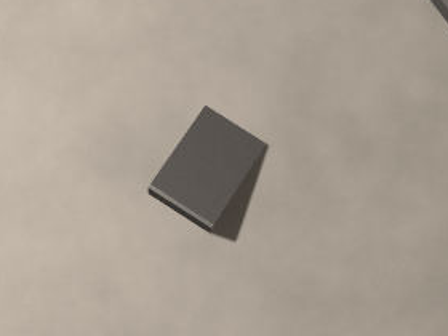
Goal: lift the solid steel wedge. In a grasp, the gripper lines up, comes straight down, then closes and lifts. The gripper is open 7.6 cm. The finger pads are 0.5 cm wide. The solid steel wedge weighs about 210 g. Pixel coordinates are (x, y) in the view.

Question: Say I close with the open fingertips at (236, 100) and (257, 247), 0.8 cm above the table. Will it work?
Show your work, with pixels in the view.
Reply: Way in: clear.
The fingers overlap it by 0.4 cm from their tips.
They meet a corner or a slope.
That's too steep for friction to hold.
Answer: No
